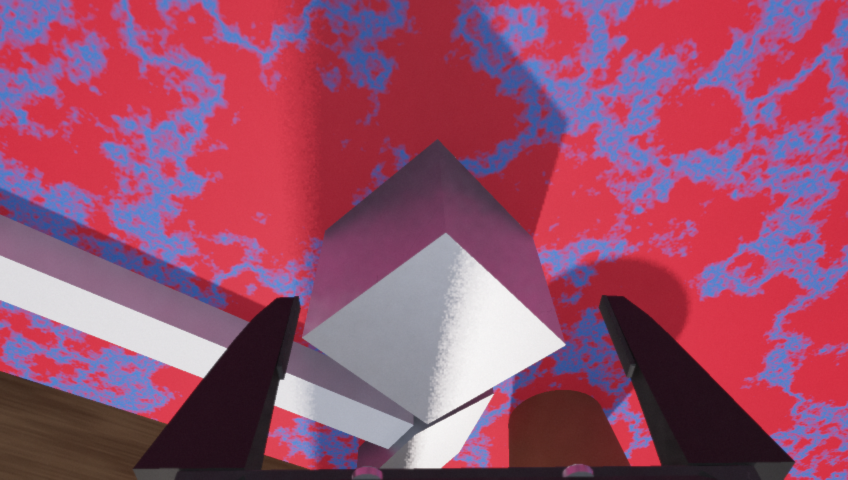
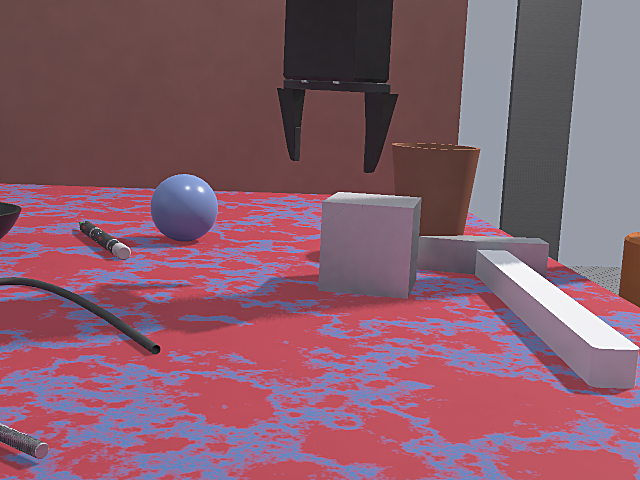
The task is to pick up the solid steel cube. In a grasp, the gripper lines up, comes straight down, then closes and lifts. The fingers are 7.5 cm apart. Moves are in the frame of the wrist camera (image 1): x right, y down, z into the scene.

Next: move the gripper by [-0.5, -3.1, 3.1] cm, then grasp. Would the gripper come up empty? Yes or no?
Yes

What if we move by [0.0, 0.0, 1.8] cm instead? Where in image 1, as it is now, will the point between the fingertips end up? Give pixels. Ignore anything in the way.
[447, 294]
